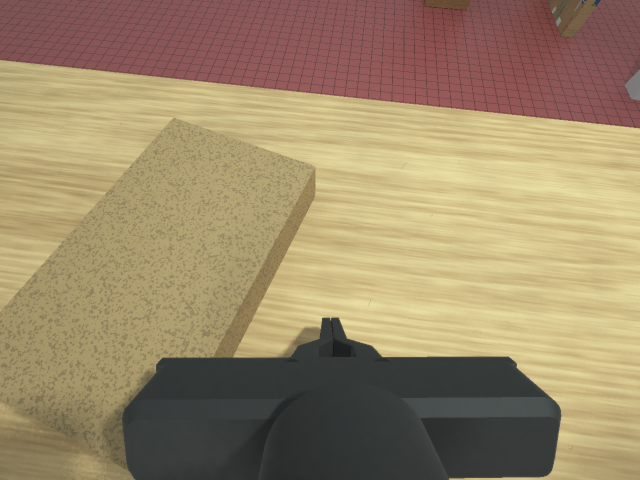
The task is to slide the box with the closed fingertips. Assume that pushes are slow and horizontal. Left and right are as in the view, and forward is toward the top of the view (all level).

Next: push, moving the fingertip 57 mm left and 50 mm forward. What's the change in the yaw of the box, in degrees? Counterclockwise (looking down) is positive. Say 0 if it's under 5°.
10
